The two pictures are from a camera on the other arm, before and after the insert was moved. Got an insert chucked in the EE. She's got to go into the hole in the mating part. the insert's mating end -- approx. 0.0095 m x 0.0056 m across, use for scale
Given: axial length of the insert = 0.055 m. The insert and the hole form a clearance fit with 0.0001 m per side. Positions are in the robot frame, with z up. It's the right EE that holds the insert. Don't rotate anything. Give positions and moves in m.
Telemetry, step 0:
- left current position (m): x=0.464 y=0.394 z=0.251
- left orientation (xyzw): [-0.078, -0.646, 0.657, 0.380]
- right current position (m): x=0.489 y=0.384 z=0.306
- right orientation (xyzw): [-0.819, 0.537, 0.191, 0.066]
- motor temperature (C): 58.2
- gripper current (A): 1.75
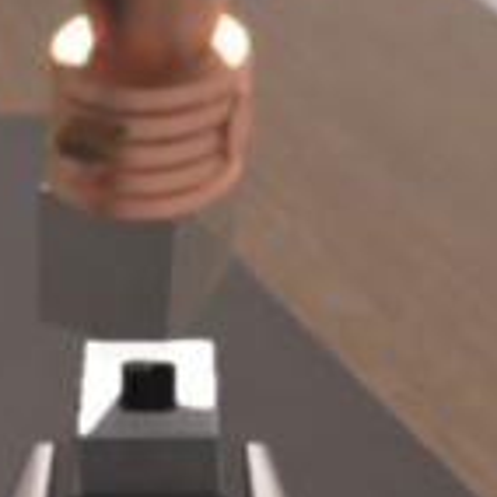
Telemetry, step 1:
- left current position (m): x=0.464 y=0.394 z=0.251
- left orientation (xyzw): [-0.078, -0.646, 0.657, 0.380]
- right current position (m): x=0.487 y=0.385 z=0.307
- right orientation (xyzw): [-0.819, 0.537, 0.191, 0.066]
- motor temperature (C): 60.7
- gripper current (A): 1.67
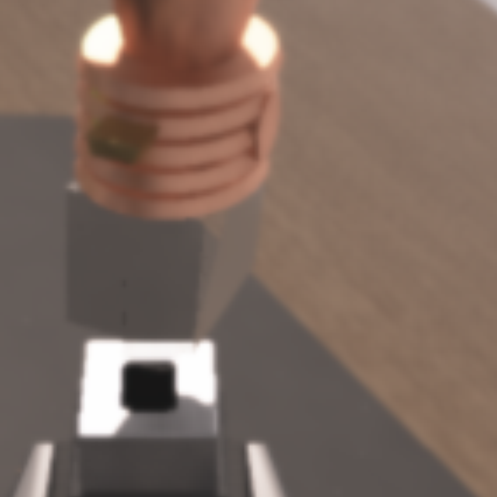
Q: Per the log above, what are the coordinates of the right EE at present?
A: x=0.487 y=0.385 z=0.307
